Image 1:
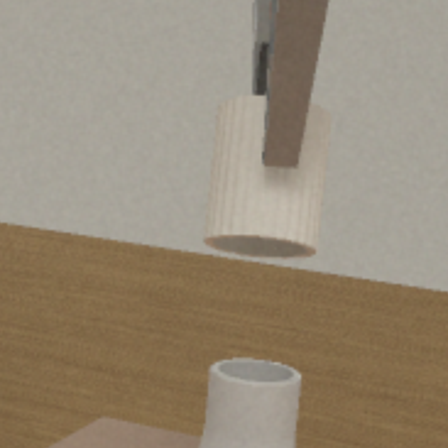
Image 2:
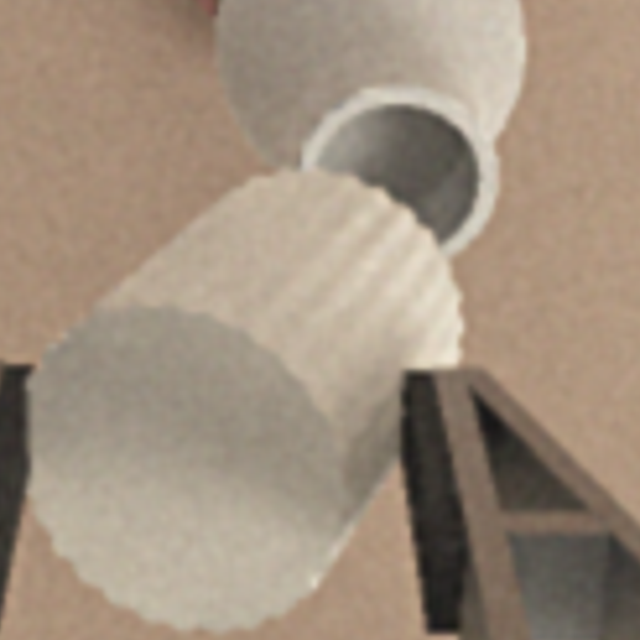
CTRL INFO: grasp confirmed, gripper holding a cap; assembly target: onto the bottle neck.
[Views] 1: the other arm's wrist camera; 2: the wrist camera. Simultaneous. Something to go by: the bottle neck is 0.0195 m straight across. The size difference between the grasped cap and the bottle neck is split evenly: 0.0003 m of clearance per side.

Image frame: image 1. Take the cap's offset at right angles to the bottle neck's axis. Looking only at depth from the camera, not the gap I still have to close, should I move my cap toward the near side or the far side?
Toward the near side.

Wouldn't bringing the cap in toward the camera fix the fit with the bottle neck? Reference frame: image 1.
Yes

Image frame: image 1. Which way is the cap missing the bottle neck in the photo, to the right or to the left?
It's missing it to the left.

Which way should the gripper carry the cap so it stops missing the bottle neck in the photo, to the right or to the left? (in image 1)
It should carry it to the right.

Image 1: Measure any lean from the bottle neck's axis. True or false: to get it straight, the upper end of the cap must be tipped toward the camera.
True
